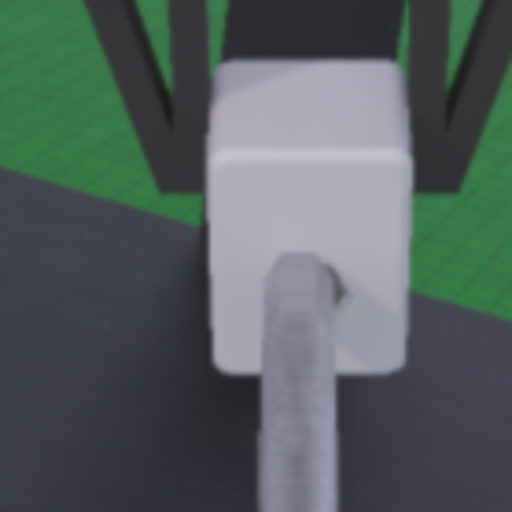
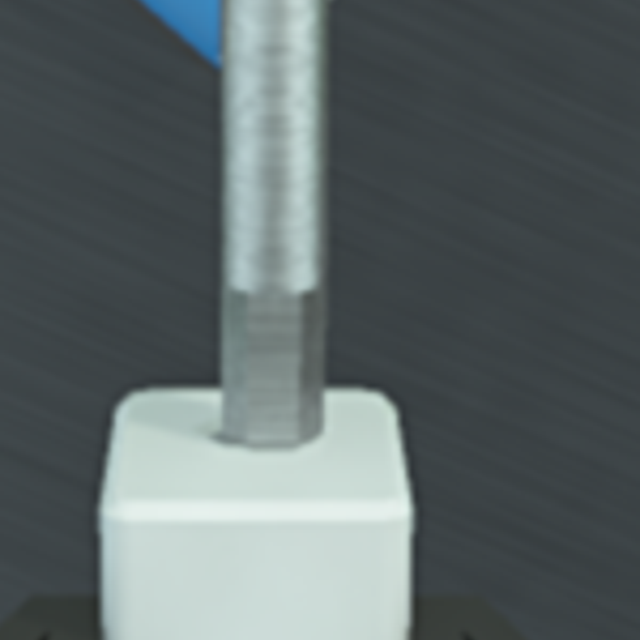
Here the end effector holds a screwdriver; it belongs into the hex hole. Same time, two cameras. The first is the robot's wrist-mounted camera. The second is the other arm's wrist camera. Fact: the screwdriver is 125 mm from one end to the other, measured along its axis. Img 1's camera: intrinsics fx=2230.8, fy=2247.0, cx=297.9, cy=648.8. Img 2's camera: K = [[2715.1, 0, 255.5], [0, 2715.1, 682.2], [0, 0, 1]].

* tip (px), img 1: [298, 276]
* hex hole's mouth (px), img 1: [307, 298]
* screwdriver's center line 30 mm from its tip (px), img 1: [298, 485]
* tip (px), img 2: [272, 438]
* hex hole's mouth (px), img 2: [259, 428]
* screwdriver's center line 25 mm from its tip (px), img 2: [274, 27]
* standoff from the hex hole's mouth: 0.2 mm
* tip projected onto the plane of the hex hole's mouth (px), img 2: [272, 441]
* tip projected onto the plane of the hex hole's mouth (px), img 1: [298, 275]
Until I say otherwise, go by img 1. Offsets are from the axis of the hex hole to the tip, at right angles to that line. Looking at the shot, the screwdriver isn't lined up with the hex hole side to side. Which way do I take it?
Right
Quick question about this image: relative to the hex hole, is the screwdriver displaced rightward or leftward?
It's displaced leftward.
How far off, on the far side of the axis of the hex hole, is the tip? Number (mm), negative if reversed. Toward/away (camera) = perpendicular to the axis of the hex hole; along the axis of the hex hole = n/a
-2.6
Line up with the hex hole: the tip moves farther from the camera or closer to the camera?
farther
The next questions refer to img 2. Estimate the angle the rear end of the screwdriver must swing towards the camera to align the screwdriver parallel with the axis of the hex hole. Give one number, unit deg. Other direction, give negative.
0
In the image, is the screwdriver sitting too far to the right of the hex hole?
Yes
